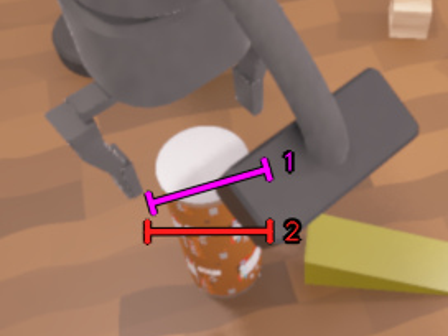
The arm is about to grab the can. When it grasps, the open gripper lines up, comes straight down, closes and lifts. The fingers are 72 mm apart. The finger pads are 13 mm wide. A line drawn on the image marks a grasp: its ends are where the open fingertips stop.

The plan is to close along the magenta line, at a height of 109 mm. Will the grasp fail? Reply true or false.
false
